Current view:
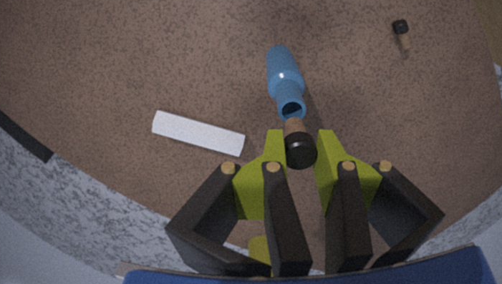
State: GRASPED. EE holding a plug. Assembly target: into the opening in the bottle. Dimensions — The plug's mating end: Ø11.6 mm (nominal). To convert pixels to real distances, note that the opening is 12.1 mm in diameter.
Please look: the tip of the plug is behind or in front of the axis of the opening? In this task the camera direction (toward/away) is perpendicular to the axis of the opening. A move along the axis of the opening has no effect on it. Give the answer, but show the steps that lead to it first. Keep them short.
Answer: Tip at [294, 125], opening at [292, 111]
Gap along the axis ≈ 10.3 mm
Pushed straight in, it lands at [292, 115]
Its miss has a component of 4.4 px away from the viewer
Scale that way ≈ 1.49 px/mm
Offset = 4.4 / 1.49 = 3.0 mm
So: Behind

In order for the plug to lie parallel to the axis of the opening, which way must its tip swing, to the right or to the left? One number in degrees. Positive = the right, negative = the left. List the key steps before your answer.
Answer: Tip at [294, 125]
20 mm back along its center line: [298, 147]
If it were straight, that would be at [299, 148]
The difference has a component of 0.4 px to the left
At about 2.12 px/mm, that's 0.4 / 2.12 = 0.2 mm
Its rear end leans asin(0.2 / 20) = 1° that way, so its tip points to the right
So: -1

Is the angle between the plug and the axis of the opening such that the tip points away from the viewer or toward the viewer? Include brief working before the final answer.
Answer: Tip at [294, 125]
20 mm back along its center line: [298, 147]
If it were straight, that would be at [299, 148]
The difference has a component of 1.3 px toward the viewer
At about 1.62 px/mm, that's 1.3 / 1.62 = 0.8 mm
Its rear end leans asin(0.8 / 20) = 2° that way, so its tip points away from the viewer
So: Away
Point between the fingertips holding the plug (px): [298, 150]
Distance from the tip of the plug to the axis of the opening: 3.0 mm
